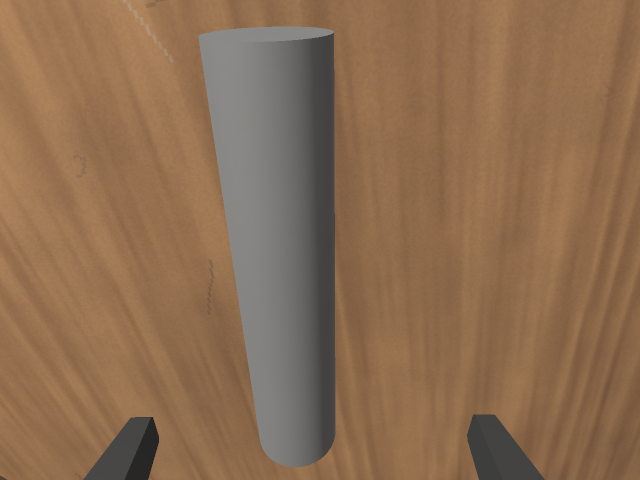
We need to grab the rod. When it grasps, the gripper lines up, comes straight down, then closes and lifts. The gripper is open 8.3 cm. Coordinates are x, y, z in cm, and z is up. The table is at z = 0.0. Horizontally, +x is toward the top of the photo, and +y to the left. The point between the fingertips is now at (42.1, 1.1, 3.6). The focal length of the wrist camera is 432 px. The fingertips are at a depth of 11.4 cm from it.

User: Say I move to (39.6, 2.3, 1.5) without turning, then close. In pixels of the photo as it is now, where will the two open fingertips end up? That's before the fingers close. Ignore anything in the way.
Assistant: (154, 417) and (401, 415)

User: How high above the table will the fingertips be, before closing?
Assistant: 1.5 cm

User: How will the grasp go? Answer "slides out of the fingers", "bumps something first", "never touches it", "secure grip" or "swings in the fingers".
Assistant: secure grip
